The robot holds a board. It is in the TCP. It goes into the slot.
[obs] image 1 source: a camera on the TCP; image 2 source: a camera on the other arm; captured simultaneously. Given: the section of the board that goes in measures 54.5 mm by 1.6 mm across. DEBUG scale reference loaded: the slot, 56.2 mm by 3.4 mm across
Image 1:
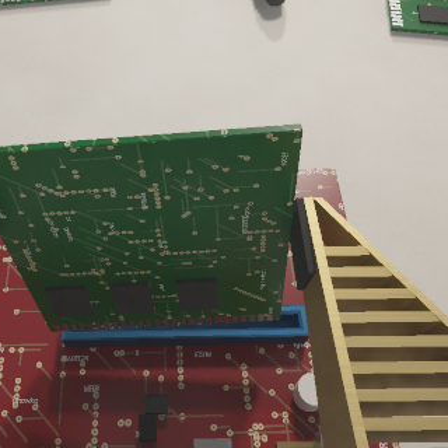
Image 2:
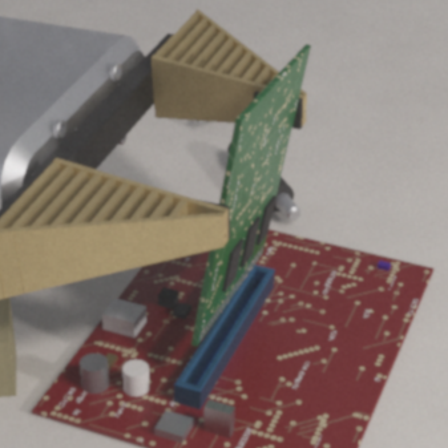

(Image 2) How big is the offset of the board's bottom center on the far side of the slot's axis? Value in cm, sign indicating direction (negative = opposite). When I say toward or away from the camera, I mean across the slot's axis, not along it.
0.56

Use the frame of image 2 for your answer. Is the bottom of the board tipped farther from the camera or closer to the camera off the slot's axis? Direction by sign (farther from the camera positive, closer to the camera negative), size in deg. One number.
-2

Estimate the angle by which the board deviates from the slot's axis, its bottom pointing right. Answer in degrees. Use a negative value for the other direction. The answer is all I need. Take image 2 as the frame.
-8

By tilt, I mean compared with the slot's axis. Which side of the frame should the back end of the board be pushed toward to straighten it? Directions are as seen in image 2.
Left
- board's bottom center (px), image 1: (163, 323)
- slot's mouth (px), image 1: (184, 322)
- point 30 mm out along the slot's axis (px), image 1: (188, 276)
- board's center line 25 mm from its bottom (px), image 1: (153, 271)
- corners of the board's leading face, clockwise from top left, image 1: (54, 325), (275, 314), (276, 321), (54, 331)
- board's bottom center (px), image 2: (229, 296)
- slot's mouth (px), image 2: (227, 322)
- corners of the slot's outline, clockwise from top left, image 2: (255, 268), (266, 270), (196, 383), (184, 380)
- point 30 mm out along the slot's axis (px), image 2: (231, 234)
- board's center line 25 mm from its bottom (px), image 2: (245, 222)
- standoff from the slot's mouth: 0.51 cm
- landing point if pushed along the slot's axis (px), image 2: (228, 310)
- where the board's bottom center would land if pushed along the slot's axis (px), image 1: (163, 329)

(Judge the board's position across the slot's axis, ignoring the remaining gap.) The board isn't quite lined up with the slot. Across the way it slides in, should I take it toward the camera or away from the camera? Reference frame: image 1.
away

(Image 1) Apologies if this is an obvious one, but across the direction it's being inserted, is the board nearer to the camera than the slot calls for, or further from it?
nearer

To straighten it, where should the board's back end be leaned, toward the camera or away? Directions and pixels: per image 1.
It should be leaned toward the camera.

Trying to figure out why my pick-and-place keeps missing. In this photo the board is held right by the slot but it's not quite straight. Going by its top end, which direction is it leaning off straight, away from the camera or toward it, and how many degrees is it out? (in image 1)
Away from the camera, 7°
